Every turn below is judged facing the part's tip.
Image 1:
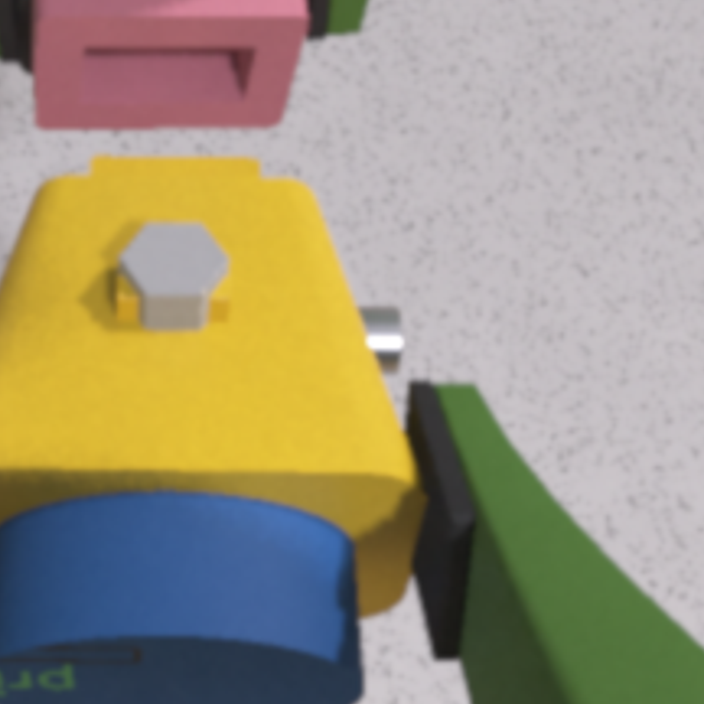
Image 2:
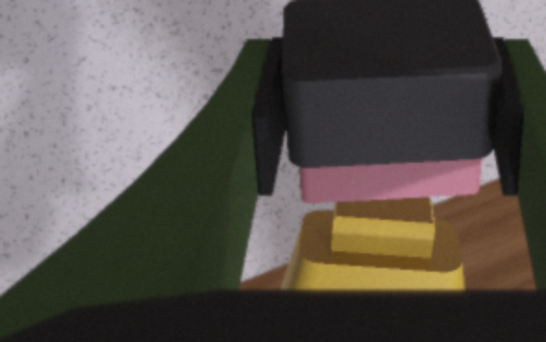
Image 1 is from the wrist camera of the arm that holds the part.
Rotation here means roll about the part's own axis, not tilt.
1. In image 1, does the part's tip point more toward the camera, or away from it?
Away
